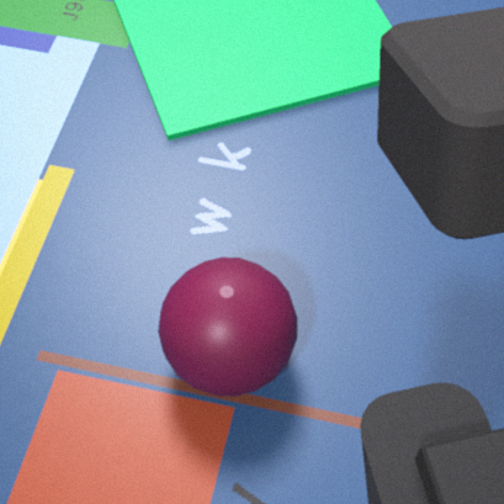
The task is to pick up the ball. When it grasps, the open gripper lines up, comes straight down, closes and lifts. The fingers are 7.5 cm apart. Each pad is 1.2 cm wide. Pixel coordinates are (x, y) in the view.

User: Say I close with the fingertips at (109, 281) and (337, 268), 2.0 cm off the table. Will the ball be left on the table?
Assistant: Yes
